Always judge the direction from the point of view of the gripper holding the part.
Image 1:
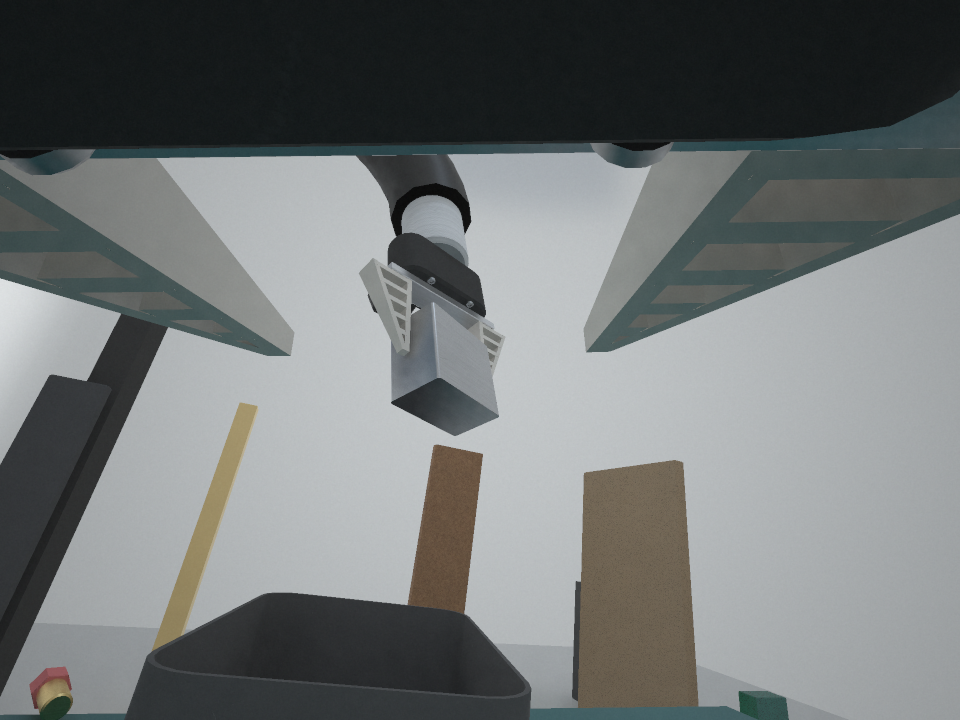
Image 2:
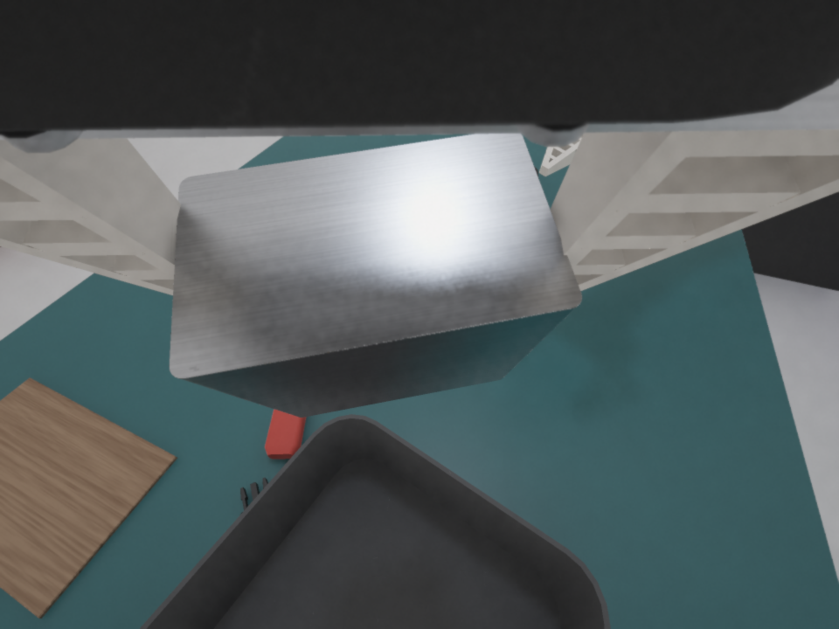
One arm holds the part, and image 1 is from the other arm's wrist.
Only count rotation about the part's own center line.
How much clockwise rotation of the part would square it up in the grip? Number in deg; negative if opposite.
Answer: 10
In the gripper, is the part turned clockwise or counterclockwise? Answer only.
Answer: counterclockwise
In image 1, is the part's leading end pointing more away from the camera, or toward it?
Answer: toward
